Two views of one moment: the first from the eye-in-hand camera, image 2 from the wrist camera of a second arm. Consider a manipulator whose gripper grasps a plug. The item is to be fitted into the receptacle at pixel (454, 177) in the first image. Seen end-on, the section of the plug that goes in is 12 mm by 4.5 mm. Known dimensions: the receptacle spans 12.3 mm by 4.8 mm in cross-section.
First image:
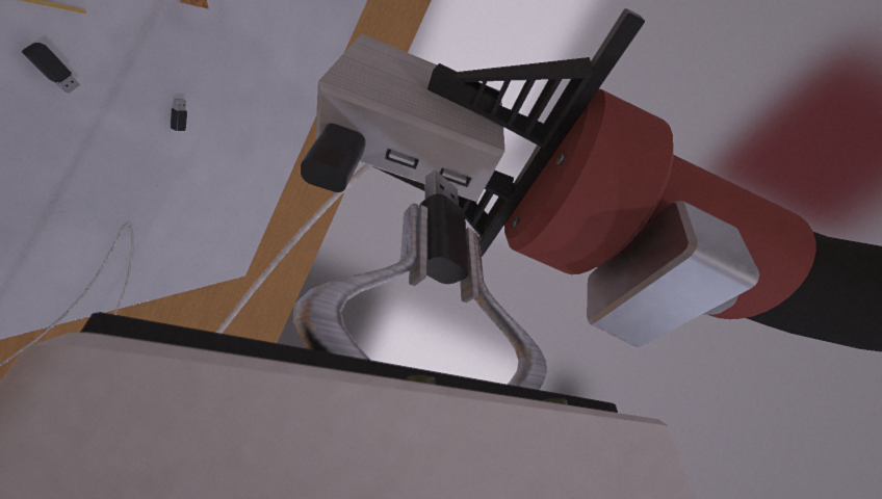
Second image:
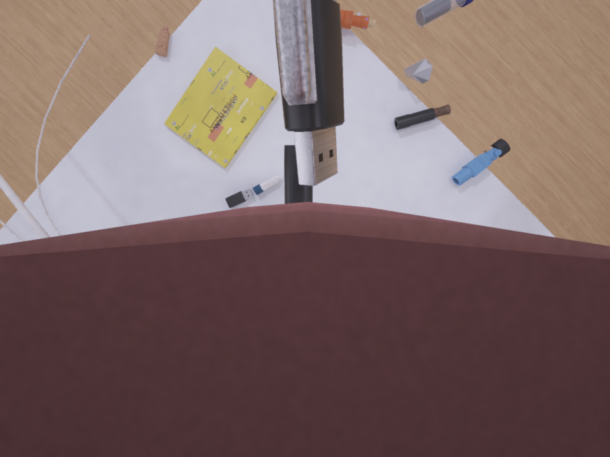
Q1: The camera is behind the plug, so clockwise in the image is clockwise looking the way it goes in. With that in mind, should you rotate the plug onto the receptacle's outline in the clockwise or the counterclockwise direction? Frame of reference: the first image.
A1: Rotate it in the counterclockwise direction.
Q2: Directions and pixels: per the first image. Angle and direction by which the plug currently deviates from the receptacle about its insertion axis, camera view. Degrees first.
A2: 31° clockwise
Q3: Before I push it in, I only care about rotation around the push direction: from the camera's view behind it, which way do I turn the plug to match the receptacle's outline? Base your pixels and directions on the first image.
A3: Counterclockwise
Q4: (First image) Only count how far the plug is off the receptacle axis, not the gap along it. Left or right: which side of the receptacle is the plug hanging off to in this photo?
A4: left
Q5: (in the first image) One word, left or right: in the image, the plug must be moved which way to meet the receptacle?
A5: right
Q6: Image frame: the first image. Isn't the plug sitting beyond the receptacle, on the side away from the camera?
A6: No
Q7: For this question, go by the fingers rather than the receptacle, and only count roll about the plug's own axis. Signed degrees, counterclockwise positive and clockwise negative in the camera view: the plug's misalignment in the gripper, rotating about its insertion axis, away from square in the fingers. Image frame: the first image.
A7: -13°
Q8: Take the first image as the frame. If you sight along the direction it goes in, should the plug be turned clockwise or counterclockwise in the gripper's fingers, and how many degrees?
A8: Counterclockwise, 13 degrees
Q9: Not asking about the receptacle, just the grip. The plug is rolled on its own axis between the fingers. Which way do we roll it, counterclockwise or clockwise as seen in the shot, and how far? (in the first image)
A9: Counterclockwise, 13°
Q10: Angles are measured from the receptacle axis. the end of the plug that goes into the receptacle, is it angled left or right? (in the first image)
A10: left
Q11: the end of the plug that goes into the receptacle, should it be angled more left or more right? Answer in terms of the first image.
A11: right
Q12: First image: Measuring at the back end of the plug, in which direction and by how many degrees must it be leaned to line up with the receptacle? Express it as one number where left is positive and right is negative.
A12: +7°
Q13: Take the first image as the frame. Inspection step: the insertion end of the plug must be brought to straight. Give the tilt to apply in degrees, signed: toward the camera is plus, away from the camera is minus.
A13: -7°
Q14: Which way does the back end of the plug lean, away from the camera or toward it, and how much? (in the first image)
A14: Away from the camera, 7 degrees.
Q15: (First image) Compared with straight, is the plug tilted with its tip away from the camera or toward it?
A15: It's tilted with its tip toward the camera.
